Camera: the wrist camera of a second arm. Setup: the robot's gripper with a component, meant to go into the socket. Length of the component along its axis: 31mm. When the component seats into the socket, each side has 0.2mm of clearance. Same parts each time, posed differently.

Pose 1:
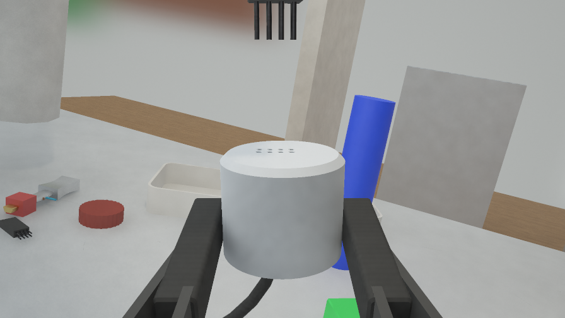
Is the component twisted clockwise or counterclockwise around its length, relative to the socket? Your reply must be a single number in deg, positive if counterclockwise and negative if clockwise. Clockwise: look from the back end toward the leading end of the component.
5

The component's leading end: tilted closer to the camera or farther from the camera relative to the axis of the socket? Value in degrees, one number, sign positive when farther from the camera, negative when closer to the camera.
0

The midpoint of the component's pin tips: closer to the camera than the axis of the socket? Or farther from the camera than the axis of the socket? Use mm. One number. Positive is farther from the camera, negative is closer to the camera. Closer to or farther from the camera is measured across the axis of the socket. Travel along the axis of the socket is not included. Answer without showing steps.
-4

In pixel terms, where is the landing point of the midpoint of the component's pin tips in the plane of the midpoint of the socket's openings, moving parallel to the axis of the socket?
x=275, y=155

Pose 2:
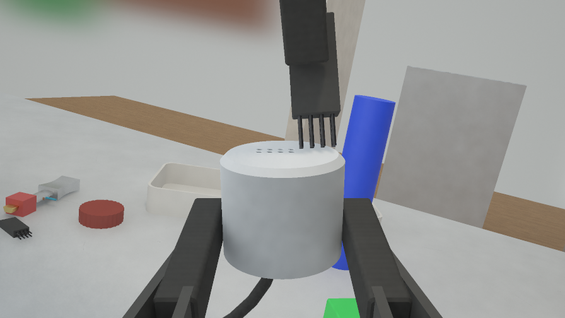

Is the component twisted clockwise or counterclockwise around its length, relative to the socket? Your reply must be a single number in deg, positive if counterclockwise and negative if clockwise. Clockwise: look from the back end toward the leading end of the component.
-1

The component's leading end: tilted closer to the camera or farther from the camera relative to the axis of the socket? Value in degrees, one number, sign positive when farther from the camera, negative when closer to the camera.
-20

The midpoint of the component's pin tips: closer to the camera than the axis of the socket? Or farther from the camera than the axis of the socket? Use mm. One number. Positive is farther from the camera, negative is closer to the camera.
0

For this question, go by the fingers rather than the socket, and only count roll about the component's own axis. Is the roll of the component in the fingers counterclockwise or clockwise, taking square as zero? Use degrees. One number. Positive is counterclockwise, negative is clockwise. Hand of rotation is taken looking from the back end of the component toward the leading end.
6

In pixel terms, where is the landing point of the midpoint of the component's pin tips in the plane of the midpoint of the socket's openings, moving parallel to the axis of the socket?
x=317, y=151

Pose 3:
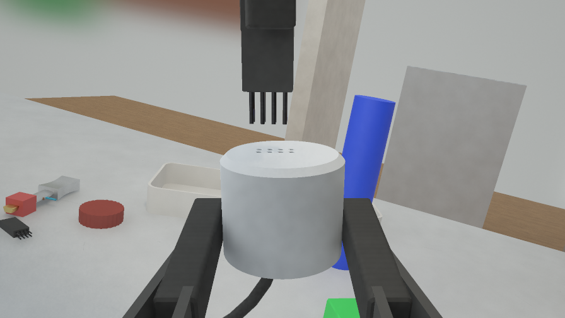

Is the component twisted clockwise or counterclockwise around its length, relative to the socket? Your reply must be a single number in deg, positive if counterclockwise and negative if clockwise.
-3

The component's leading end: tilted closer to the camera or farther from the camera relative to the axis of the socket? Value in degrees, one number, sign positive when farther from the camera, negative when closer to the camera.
0

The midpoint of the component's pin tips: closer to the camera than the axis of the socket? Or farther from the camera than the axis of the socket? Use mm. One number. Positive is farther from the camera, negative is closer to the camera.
0

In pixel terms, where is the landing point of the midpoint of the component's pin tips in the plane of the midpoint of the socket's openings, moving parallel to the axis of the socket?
x=268, y=150

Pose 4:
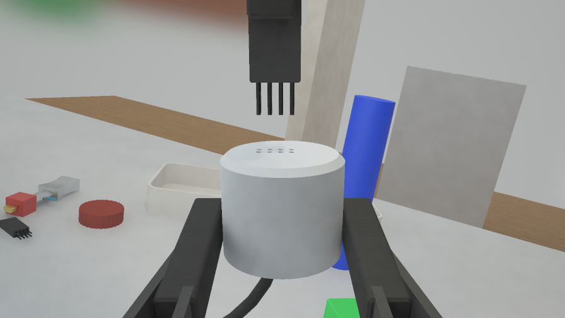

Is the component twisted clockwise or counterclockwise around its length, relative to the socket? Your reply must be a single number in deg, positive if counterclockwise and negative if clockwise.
0

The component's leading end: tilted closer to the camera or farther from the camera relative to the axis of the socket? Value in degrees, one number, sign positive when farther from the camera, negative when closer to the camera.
0

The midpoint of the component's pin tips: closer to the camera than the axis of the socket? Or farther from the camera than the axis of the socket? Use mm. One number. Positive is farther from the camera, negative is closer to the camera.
0

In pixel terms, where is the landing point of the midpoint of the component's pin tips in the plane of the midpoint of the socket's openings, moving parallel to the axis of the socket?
x=275, y=150

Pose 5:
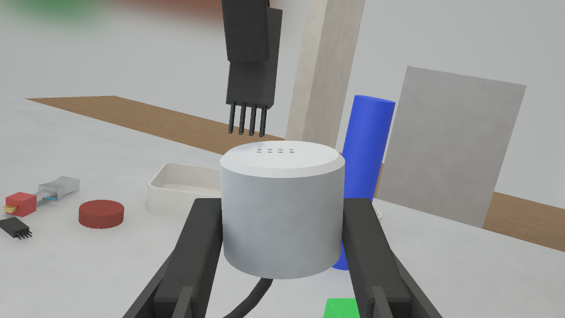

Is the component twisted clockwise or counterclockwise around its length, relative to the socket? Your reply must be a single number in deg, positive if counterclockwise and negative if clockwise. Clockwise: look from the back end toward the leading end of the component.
10

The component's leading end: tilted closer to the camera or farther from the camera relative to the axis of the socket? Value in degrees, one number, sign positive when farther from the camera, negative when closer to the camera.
-19

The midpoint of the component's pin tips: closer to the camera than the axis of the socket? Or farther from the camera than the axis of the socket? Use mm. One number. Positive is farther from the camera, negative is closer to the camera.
4

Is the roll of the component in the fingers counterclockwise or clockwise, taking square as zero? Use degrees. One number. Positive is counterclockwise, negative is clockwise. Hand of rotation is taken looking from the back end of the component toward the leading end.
8

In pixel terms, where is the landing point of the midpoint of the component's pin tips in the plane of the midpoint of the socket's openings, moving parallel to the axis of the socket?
x=246, y=147

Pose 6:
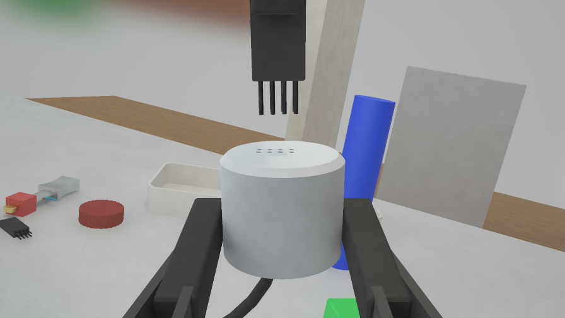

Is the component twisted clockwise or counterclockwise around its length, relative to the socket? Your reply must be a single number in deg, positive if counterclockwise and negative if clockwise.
5

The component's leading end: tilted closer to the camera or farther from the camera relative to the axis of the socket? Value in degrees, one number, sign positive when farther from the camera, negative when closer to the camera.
3

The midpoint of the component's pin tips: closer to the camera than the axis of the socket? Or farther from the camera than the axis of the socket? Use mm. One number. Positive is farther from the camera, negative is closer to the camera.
-3

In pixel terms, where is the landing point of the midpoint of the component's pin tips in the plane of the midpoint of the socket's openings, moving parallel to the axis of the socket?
x=278, y=153

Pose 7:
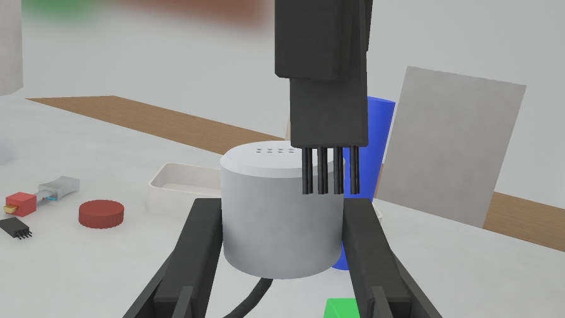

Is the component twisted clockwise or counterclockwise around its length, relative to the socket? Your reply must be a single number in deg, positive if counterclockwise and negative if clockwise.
-20

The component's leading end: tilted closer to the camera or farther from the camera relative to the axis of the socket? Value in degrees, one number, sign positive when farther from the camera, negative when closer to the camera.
-17

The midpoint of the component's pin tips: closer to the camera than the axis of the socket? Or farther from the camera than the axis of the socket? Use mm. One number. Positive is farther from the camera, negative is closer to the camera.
-32

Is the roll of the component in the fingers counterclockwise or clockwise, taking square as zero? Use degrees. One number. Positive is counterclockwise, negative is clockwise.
3

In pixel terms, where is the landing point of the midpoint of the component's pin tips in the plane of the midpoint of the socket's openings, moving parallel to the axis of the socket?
x=330, y=200

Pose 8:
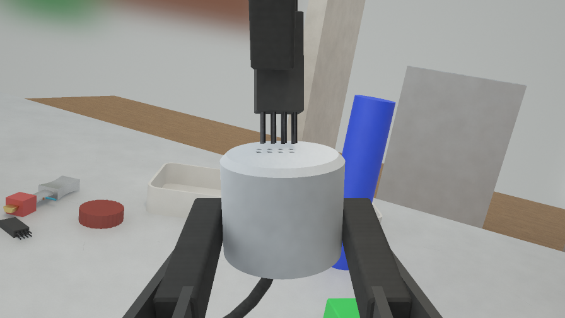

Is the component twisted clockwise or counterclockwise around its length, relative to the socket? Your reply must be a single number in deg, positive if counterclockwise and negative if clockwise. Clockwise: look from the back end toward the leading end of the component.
10

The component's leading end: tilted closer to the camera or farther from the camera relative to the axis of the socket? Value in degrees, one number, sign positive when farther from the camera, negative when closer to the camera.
-16

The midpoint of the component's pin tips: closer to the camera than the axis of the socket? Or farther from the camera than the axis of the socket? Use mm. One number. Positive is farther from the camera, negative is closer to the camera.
2

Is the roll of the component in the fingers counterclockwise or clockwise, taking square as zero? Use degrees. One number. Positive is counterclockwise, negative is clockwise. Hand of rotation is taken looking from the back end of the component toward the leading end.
13

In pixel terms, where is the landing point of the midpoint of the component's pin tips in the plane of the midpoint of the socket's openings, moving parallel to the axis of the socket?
x=278, y=148
